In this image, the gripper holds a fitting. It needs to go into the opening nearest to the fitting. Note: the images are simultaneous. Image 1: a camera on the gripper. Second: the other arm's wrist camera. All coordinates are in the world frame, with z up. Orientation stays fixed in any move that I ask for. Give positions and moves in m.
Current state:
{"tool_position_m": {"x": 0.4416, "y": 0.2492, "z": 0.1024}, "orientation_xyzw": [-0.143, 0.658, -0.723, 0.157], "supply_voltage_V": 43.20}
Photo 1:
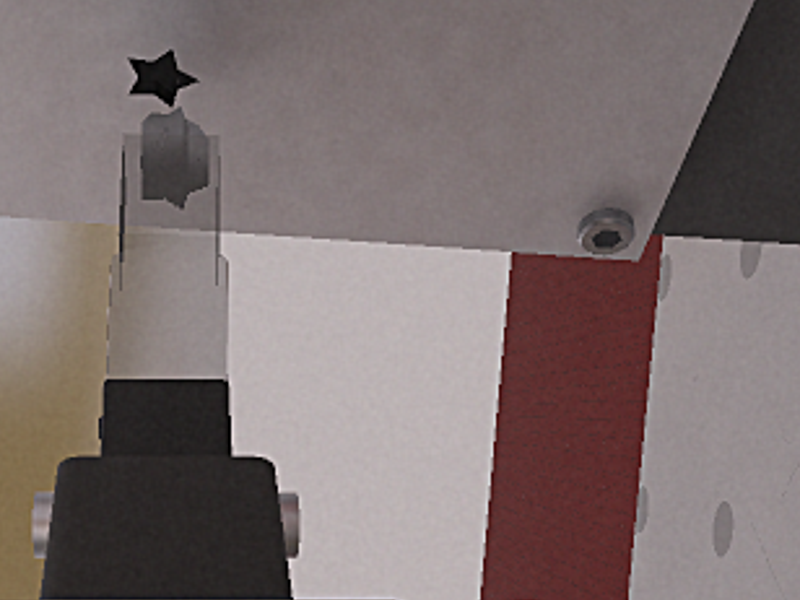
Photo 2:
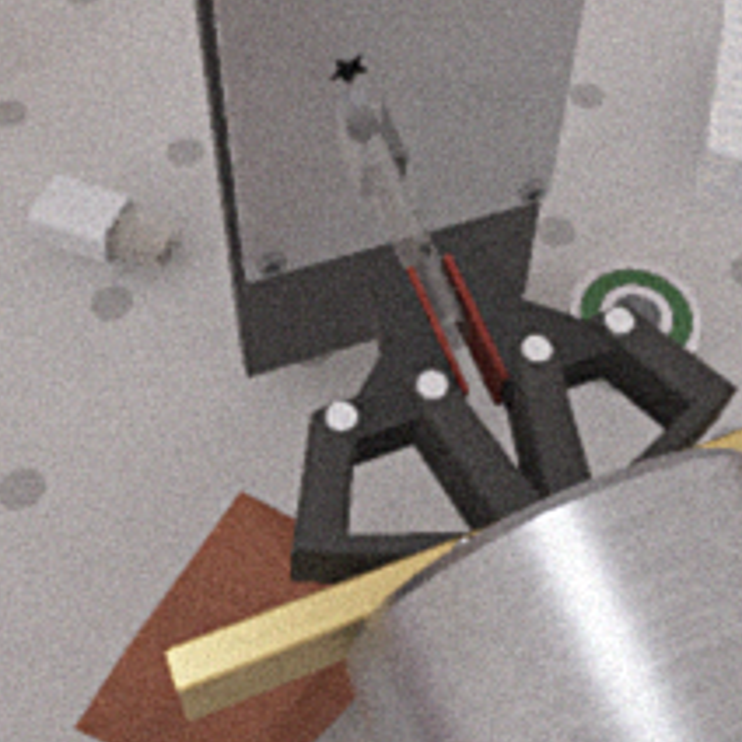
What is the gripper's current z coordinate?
0.1024
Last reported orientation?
[-0.143, 0.658, -0.723, 0.157]
